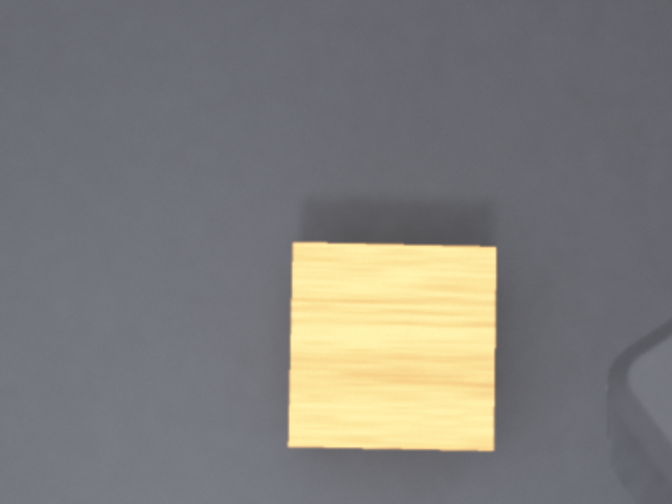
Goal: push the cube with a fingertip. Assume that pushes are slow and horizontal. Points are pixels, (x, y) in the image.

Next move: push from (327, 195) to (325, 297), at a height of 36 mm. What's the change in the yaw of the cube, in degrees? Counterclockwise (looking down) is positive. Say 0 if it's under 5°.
24
